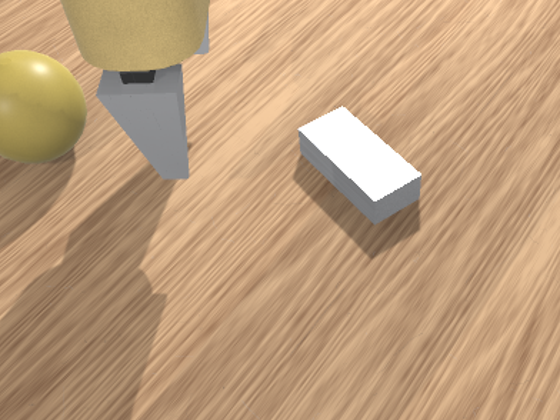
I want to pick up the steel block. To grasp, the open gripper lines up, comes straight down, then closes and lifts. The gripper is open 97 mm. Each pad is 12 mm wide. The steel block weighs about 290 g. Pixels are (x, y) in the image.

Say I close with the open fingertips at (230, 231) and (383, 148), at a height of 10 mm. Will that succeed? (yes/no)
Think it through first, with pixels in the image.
Way in: clear.
The fingers overlap it by 8 mm from their tips.
Width at the pads: 29 mm
Once gripped, the pads press on it head-on.
Weight: about 290 g
Center of mass: (358, 163), 1 mm horizontally from the middle of where it's gripped
The pads can hold that.
Answer: yes
